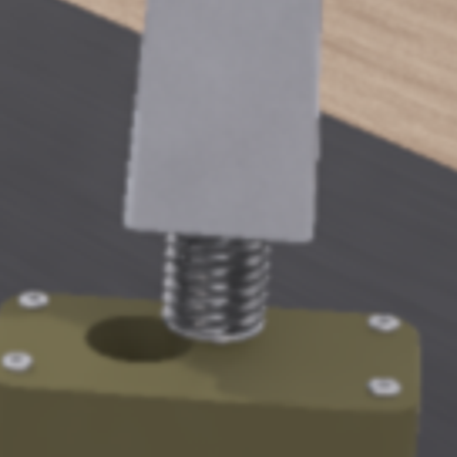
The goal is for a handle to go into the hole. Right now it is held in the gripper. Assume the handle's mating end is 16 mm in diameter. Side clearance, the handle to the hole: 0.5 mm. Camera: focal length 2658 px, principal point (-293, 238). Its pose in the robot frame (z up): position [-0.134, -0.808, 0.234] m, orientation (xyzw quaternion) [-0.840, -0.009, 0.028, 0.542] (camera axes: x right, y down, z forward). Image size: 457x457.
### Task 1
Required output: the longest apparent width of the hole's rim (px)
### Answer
109

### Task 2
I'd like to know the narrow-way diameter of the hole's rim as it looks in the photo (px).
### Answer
48

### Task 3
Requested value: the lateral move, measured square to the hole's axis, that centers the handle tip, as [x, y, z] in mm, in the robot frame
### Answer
[-11.5, -0.2, 0.0]

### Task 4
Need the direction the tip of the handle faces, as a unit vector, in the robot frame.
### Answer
[-0.02, 0.01, -1.00]

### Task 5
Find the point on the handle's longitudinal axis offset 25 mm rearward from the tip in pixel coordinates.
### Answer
(223, 177)

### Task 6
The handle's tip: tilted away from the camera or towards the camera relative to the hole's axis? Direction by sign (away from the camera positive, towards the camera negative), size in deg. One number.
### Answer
1

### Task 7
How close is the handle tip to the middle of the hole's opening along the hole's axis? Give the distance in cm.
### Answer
0.25 cm

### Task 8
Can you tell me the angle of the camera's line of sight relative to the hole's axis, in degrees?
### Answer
64

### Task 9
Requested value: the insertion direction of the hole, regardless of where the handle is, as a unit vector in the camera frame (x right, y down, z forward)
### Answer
[0.04, 0.91, 0.41]

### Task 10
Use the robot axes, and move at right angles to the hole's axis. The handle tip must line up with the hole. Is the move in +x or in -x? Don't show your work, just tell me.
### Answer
-x

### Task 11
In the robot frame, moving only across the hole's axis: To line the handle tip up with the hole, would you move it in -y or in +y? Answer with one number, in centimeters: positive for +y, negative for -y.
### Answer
-0.02

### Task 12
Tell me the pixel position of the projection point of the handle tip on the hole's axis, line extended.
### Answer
(139, 324)

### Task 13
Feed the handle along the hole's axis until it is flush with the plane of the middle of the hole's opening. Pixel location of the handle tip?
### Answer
(212, 337)

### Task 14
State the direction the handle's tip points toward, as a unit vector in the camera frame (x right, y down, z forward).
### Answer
[0.02, 0.91, 0.42]

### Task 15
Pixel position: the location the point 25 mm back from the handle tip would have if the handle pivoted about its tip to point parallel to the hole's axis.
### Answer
(219, 176)

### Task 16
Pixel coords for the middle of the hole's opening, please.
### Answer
(139, 338)

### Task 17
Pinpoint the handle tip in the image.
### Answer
(213, 322)

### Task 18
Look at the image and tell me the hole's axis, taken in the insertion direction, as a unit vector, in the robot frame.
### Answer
[0.00, 0.00, -1.00]
